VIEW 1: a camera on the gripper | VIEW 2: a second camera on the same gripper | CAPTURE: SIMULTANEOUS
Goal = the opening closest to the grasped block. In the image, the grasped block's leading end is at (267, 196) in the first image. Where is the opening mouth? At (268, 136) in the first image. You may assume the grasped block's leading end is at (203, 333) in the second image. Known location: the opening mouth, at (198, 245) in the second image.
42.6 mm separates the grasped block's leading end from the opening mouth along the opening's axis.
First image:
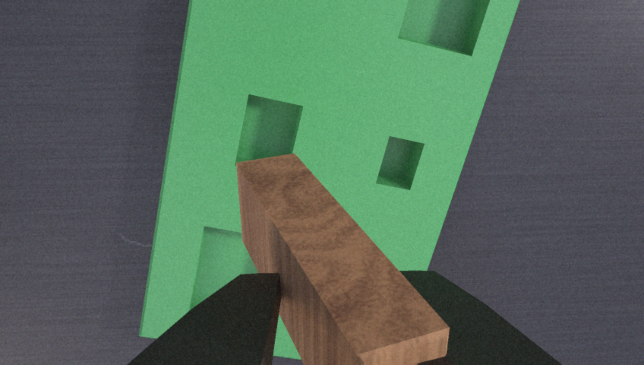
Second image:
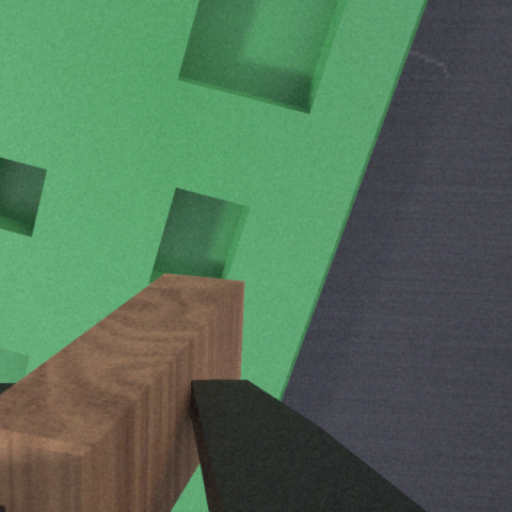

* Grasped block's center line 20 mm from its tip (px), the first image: (300, 247)
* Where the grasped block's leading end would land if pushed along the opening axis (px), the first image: (269, 136)
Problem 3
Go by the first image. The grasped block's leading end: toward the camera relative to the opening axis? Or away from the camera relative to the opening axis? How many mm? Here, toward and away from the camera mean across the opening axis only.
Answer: 0.1 mm toward
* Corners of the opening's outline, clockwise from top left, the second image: (175, 187), (250, 206), (219, 301), (148, 283)
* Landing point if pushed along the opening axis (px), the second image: (197, 246)
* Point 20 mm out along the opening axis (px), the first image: (267, 160)
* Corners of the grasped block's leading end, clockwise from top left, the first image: (238, 163), (290, 155), (293, 226), (244, 236)
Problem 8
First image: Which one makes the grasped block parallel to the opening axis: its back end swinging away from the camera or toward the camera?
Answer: Toward
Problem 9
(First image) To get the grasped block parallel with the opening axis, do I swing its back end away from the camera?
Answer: No
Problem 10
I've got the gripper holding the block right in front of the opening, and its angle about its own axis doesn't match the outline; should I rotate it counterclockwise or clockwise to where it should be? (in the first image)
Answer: Rotate it 15° clockwise.
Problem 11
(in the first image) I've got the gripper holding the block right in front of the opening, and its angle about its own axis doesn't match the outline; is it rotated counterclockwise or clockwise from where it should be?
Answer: It's rotated 15° counterclockwise from where it should be.
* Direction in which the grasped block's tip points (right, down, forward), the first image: [-0.37, -0.41, 0.84]
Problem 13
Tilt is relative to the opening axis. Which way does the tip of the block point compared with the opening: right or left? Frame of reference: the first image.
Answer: Left
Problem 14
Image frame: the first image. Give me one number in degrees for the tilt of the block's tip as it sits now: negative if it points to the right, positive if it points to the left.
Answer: +17°
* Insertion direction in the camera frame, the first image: [-0.08, -0.36, 0.93]
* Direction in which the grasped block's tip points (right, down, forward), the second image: [0.39, -0.21, 0.90]
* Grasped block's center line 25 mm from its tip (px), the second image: (146, 397)
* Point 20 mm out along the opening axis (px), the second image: (200, 280)
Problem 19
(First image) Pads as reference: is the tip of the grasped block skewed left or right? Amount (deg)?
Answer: 22° left
